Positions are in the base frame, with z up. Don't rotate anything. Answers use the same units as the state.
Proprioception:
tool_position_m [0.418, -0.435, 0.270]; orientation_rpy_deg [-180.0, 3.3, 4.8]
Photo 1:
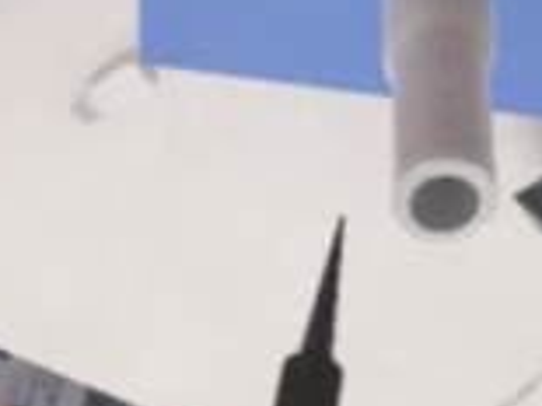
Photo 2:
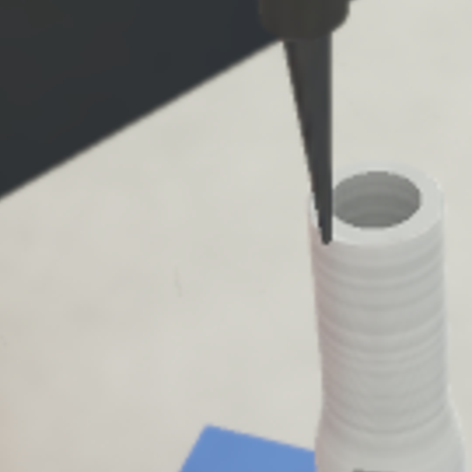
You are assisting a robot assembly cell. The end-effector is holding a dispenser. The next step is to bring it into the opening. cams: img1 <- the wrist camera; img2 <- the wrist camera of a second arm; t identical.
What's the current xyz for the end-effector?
[0.418, -0.435, 0.270]
